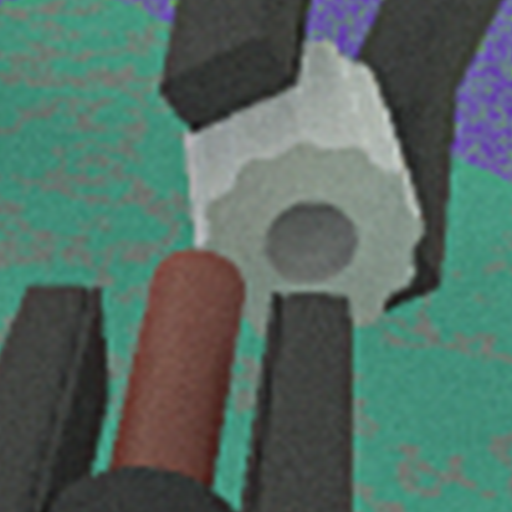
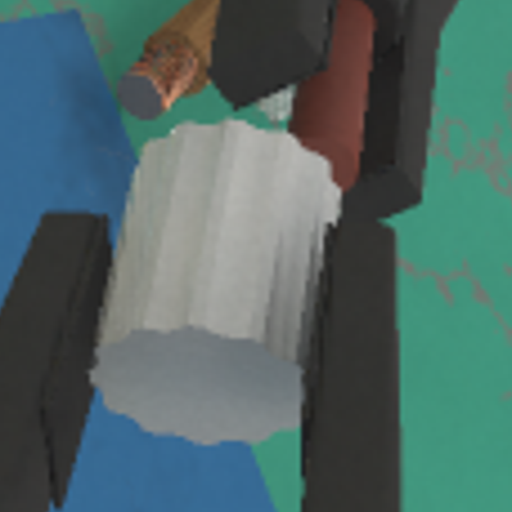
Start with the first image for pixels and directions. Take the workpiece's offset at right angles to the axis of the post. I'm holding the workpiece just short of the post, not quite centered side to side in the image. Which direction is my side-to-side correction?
Leftward.

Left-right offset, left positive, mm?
-7.5 mm

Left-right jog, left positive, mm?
7.5 mm

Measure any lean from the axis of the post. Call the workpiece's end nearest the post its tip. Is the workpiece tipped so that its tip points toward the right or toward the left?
Its tip points toward the right.

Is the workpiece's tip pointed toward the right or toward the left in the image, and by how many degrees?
Toward the right, 9.9°

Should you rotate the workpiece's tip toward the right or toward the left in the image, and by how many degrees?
Toward the left, 9.9°

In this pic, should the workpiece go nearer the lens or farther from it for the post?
Nearer

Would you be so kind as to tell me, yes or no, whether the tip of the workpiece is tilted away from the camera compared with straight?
No

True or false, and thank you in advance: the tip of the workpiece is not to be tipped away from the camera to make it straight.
False
